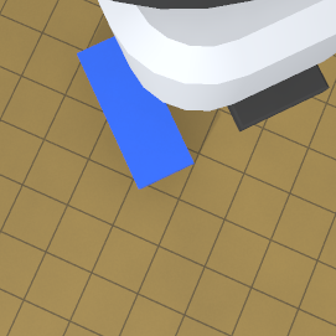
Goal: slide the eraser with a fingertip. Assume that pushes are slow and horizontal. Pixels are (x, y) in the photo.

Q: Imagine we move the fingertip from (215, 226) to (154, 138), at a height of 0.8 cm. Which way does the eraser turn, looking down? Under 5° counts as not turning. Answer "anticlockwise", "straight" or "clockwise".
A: straight
